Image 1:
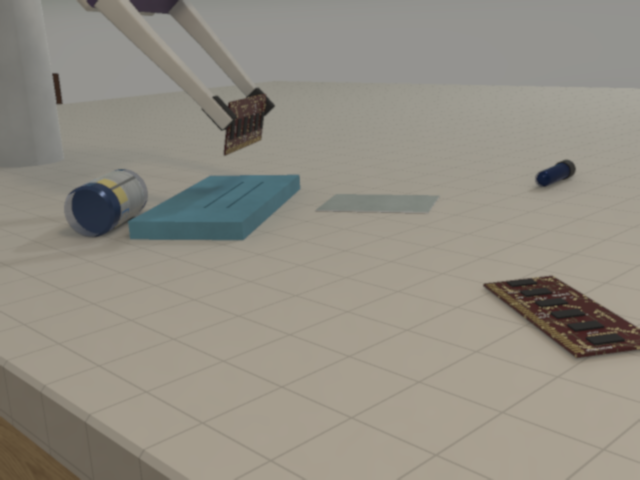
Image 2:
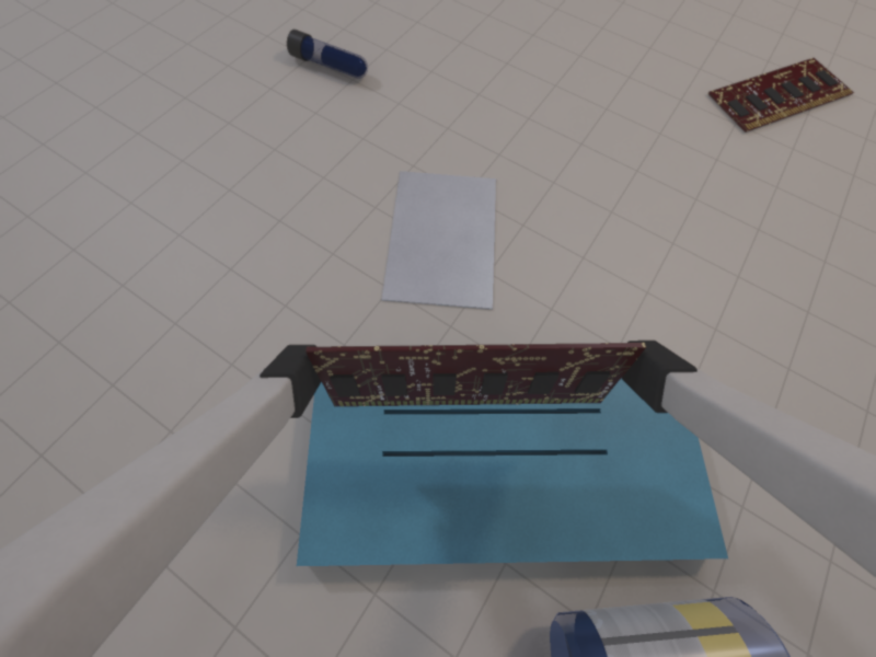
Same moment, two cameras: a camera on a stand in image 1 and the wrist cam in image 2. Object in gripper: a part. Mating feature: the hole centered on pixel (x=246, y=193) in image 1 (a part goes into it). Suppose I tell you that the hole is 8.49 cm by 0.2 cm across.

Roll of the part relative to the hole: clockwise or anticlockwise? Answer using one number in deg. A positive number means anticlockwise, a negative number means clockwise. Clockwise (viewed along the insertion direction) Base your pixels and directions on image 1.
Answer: 0.0
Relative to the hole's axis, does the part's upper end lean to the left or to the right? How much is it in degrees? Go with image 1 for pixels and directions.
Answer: right, 10.1°
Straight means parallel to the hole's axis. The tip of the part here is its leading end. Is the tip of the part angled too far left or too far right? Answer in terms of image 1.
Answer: Too far left
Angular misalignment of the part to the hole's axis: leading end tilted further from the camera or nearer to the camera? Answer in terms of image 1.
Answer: further
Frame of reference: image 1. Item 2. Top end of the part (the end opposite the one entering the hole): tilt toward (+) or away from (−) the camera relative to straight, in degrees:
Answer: 1.6°
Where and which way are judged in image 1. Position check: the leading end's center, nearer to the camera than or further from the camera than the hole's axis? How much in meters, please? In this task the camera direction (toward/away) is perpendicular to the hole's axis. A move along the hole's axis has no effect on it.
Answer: further, 0.013 m
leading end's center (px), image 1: [243, 147]
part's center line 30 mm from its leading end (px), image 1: [248, 104]
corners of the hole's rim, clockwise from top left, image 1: [226, 207], [261, 182], [263, 182], [229, 207]
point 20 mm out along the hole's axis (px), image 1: [244, 165]
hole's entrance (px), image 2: [493, 411]
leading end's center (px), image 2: [467, 402]
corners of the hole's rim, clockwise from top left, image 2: [388, 409], [596, 408], [597, 413], [387, 414]
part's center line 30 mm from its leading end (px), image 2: [474, 356]
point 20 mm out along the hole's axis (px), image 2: [501, 399]
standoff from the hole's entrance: 0.030 m
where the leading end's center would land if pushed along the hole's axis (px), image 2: [460, 421]
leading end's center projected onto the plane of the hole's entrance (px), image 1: [246, 190]
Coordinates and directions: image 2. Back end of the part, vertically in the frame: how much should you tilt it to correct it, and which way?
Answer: 10.1°, down
